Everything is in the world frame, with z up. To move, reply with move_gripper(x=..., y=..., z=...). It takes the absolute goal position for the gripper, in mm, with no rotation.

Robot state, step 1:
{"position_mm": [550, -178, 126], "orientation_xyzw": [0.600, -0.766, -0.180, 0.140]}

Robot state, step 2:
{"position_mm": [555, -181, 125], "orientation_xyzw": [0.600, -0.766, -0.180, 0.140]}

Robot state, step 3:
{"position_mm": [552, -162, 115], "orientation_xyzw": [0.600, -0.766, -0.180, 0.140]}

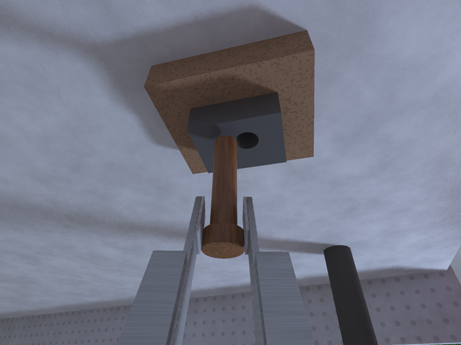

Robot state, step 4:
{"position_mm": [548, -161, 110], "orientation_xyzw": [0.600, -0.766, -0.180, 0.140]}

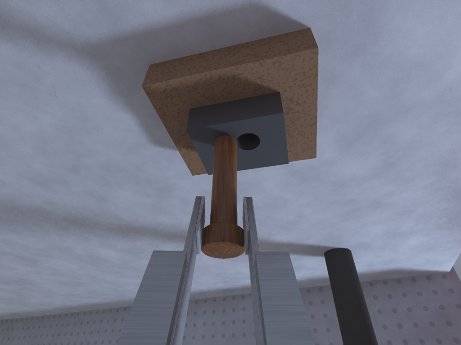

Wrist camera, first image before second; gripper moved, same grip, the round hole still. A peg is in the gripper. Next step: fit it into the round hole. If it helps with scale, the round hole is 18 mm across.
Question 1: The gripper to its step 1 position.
move_gripper(x=550, y=-178, z=126)
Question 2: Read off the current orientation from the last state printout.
[0.600, -0.766, -0.180, 0.140]
